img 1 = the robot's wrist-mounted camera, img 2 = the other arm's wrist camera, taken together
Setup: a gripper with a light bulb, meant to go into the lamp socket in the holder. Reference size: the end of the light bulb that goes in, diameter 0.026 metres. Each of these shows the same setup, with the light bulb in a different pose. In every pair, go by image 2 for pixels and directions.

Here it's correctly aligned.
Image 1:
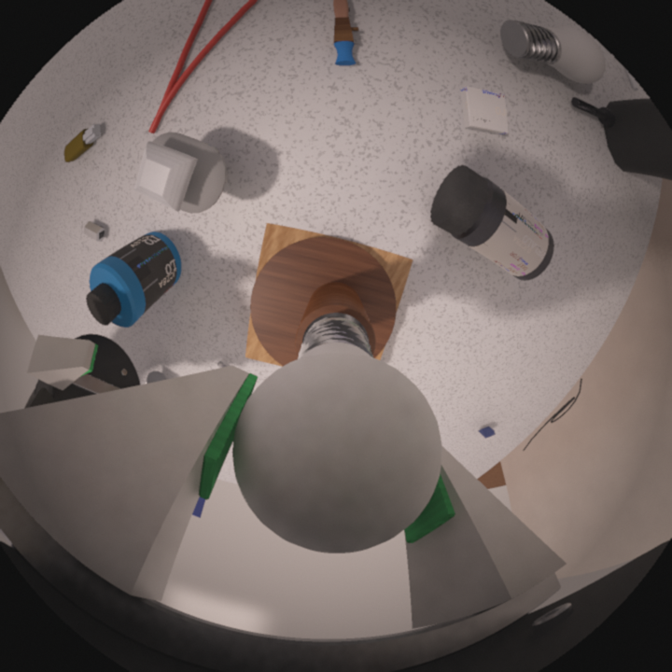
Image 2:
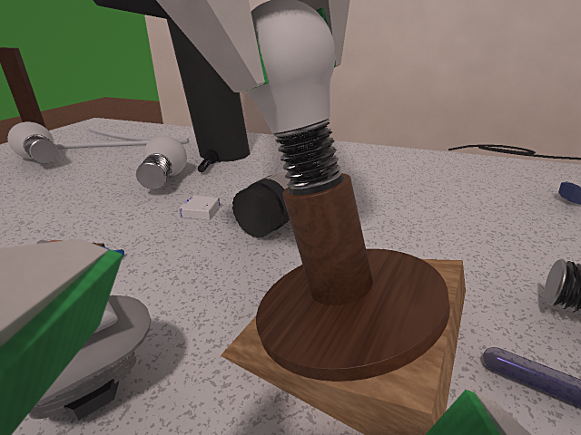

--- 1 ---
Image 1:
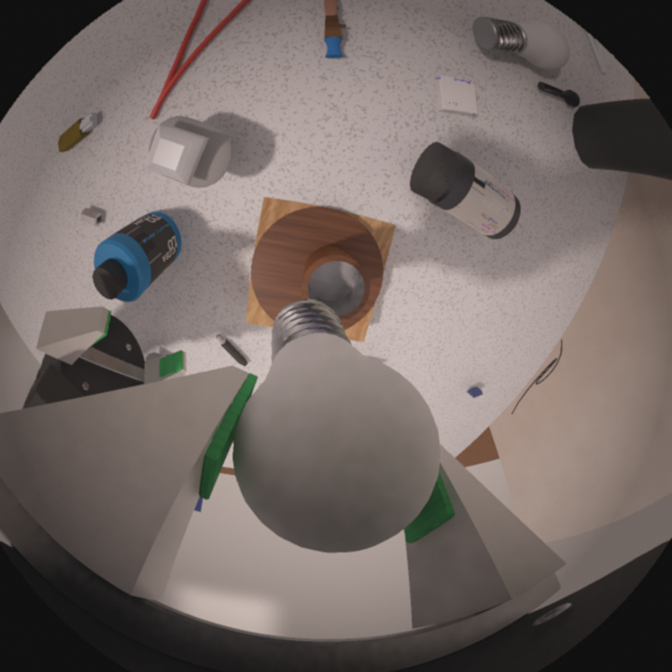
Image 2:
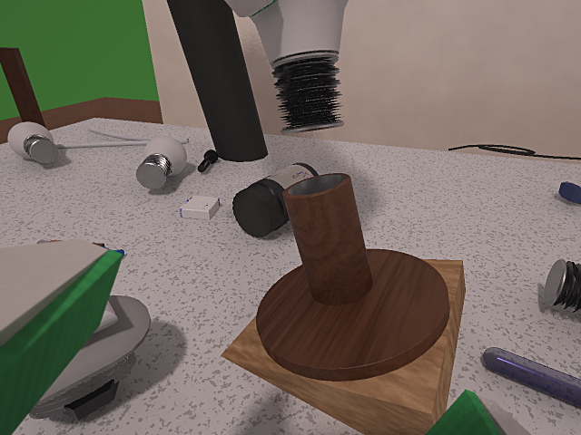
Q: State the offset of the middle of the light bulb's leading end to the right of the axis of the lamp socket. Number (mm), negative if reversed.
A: +4.1
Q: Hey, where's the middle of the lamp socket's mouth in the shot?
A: (315, 184)
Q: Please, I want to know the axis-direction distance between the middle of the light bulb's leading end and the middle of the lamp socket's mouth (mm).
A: 26.0

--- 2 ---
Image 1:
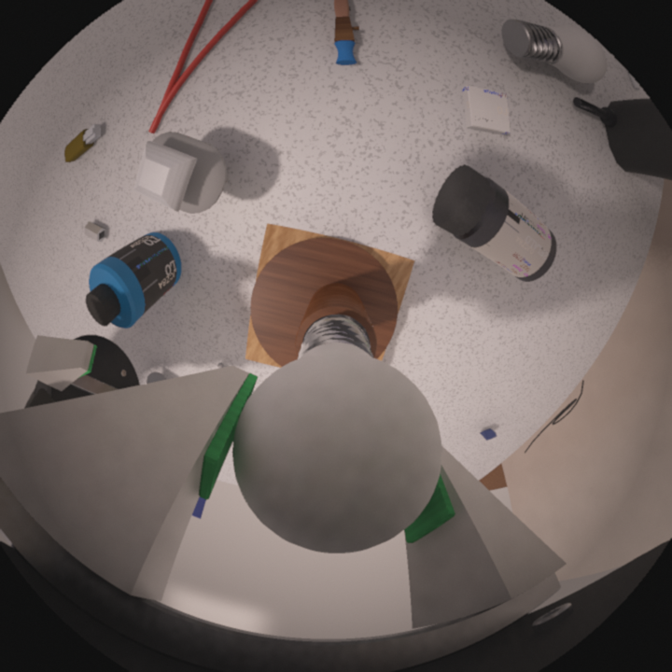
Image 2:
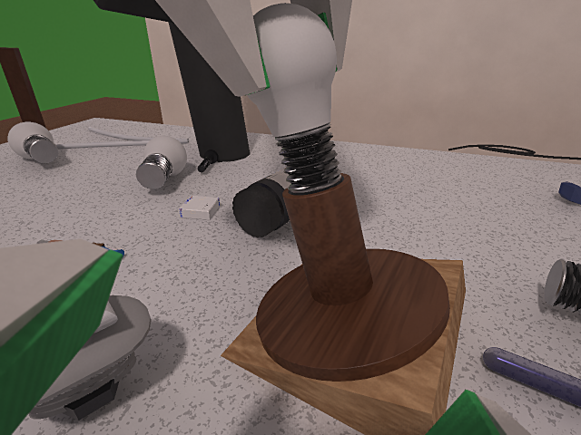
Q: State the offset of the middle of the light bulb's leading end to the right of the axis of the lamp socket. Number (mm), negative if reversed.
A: -0.2
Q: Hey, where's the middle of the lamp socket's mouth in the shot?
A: (315, 184)
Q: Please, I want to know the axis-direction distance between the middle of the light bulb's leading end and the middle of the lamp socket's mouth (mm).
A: 0.2

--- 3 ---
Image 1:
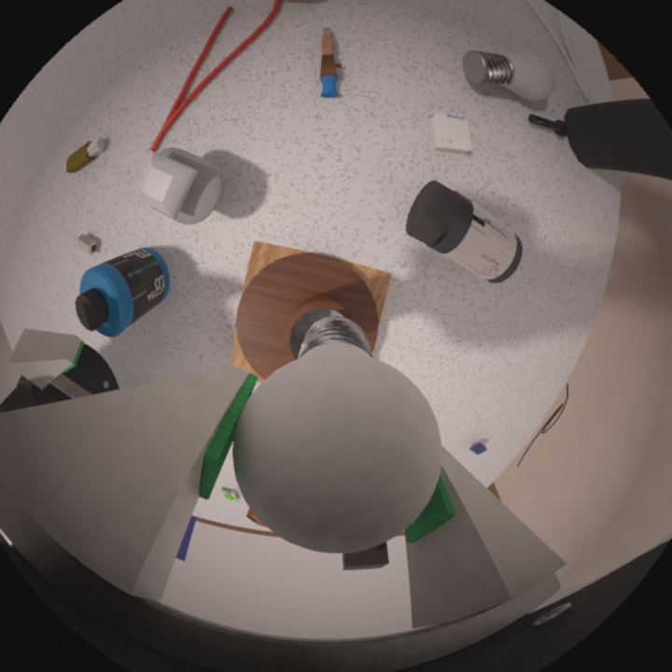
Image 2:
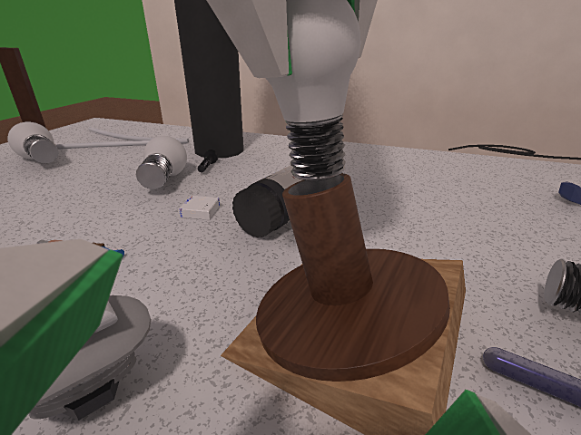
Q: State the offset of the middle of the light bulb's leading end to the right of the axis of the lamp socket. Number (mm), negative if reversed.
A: +2.7
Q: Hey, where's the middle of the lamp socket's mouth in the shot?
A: (315, 184)
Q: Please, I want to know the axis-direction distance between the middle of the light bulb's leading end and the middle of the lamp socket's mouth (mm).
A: 4.8

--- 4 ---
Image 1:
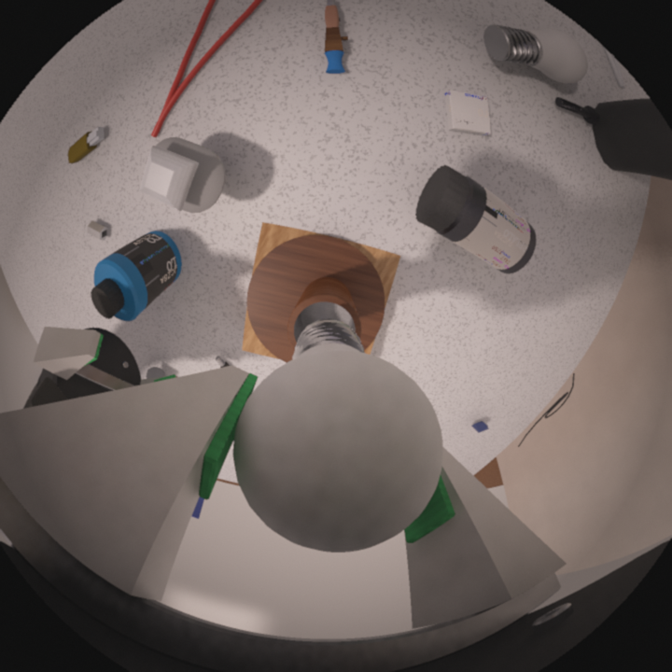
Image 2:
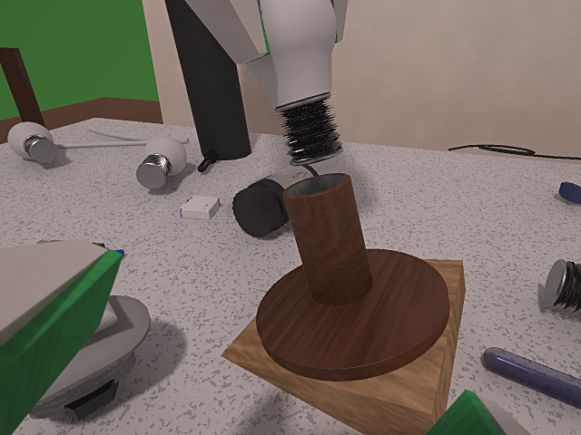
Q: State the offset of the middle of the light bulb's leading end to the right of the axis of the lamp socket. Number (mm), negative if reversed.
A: +3.4
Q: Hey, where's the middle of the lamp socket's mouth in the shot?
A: (315, 184)
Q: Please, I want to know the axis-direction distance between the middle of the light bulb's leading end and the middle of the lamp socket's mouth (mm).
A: 11.6
